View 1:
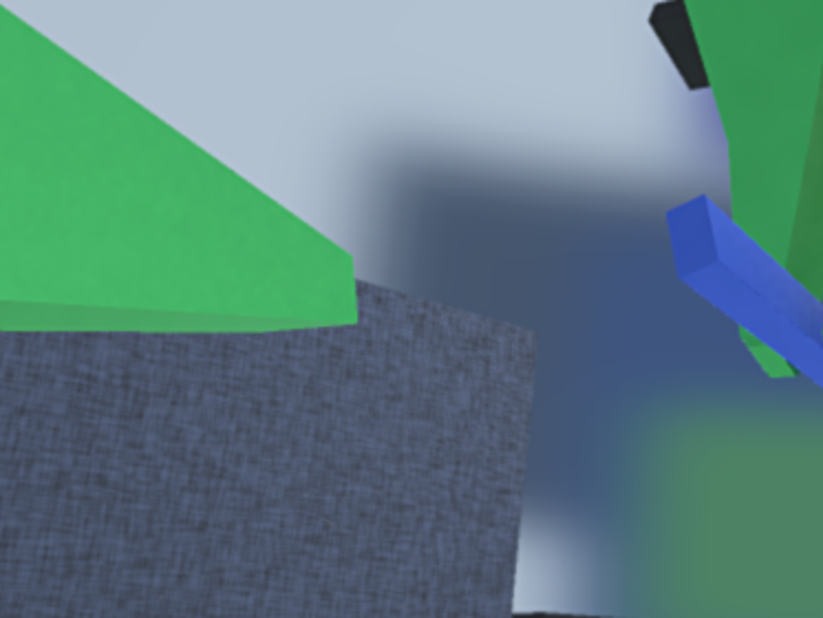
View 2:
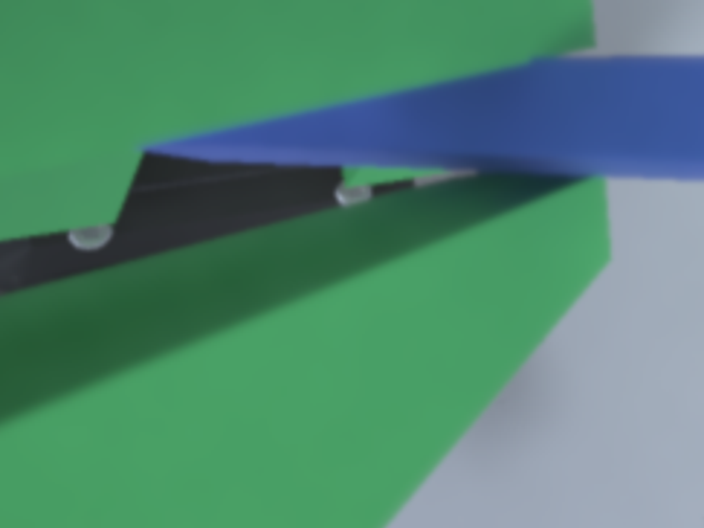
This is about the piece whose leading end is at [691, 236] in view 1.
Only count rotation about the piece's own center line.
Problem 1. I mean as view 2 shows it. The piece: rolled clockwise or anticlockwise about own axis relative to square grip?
clockwise

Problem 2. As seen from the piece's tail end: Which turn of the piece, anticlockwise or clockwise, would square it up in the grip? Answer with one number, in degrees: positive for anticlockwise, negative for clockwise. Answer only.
19
